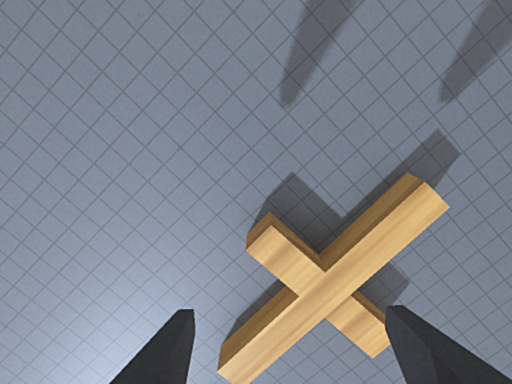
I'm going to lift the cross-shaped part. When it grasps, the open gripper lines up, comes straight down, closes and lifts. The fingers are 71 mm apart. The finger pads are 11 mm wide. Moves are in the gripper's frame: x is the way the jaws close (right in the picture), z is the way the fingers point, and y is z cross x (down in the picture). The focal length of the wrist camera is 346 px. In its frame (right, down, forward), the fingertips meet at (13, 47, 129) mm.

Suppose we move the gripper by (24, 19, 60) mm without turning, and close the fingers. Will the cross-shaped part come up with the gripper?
Yes.

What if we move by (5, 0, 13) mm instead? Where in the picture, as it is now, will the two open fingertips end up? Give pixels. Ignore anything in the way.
(213, 299) and (386, 296)

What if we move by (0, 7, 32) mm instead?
(207, 291) and (360, 288)

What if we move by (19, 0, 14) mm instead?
(245, 298) and (418, 295)
